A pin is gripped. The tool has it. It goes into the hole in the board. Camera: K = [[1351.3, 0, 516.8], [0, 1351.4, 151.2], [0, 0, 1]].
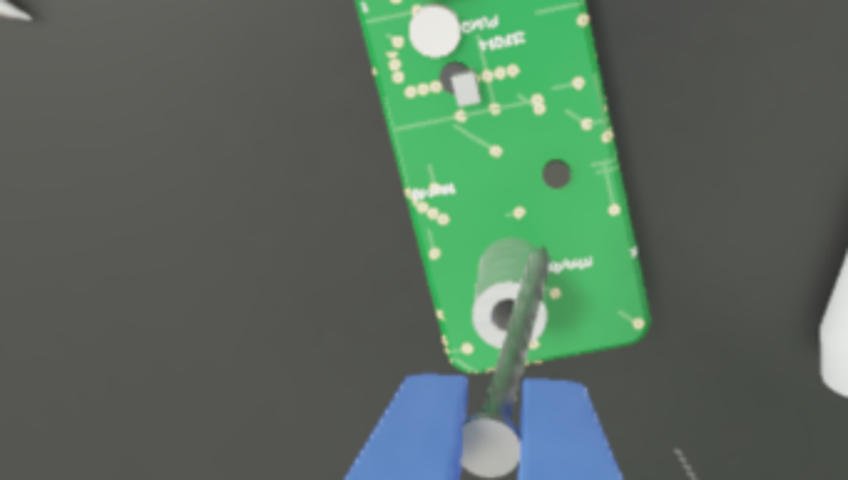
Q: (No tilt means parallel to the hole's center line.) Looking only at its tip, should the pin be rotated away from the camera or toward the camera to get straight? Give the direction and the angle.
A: Away from the camera, 3°
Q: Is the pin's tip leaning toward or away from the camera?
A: It's leaning toward the camera.
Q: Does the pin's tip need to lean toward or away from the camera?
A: It needs to lean away from the camera.
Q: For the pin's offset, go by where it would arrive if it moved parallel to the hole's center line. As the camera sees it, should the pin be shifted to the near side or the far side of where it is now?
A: the far side
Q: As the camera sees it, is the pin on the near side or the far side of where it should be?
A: the near side
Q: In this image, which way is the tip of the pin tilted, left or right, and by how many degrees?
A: Right, 6 degrees
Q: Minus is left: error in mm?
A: 3.5 mm
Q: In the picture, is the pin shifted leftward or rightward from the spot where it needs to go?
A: It's shifted rightward.
